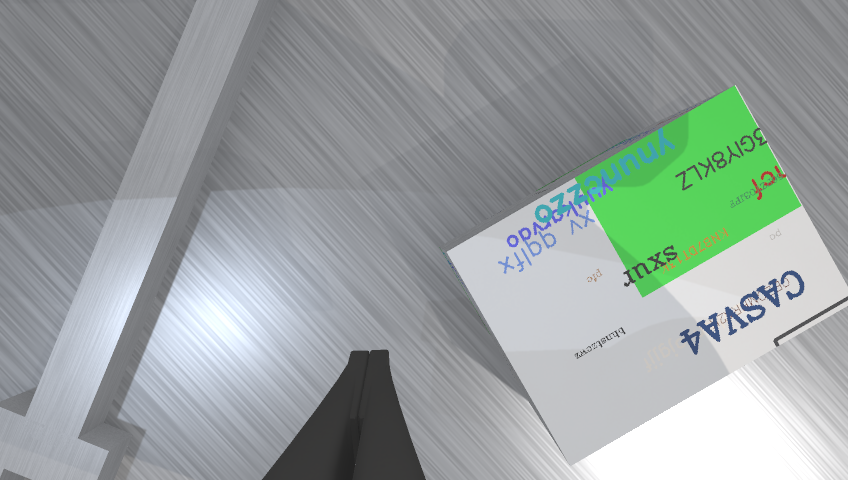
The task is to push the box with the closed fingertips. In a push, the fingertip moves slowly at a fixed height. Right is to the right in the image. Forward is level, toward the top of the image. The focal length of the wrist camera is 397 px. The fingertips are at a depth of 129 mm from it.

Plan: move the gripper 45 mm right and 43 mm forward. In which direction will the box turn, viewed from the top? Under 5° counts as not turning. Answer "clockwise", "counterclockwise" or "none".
clockwise
